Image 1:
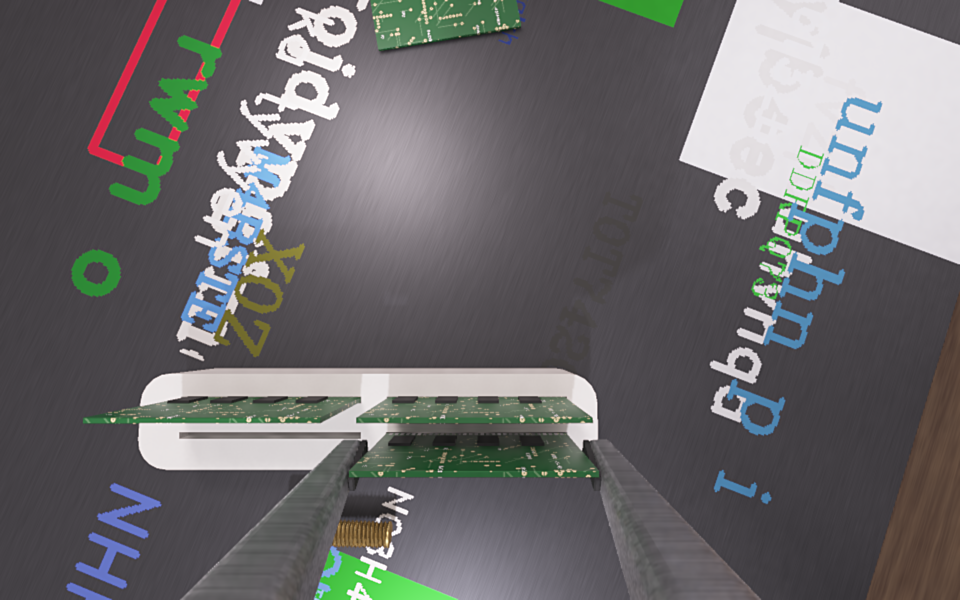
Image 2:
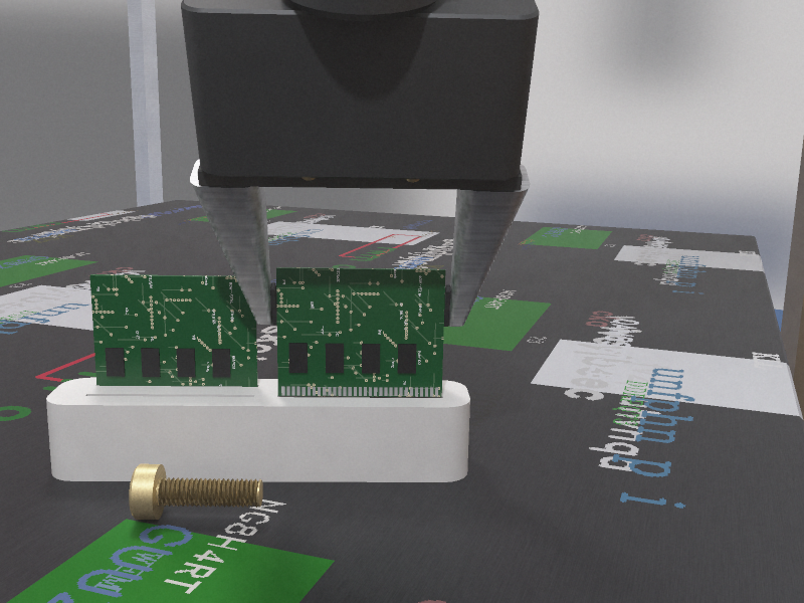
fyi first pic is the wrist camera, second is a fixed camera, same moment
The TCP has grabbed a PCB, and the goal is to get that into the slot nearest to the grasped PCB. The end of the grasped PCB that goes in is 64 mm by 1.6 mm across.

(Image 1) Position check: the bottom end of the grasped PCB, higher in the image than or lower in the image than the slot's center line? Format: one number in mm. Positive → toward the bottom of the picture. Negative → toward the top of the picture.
-0.2
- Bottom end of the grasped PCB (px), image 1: (476, 434)
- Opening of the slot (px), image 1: (476, 435)
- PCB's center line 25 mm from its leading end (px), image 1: (475, 451)
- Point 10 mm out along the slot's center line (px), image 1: (476, 441)
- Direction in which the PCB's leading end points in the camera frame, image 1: [0.00, 0.09, 1.00]
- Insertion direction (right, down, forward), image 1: [0.00, 0.09, 1.00]
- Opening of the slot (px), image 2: (360, 396)
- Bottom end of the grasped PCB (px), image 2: (360, 396)
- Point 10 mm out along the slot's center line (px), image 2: (360, 372)
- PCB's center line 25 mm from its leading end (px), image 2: (360, 334)
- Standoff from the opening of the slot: 0.2 mm
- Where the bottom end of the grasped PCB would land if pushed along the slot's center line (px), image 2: (360, 396)
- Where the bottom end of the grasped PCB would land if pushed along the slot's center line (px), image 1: (476, 434)
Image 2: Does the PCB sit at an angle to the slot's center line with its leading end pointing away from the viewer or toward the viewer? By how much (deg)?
Away, 0.2°
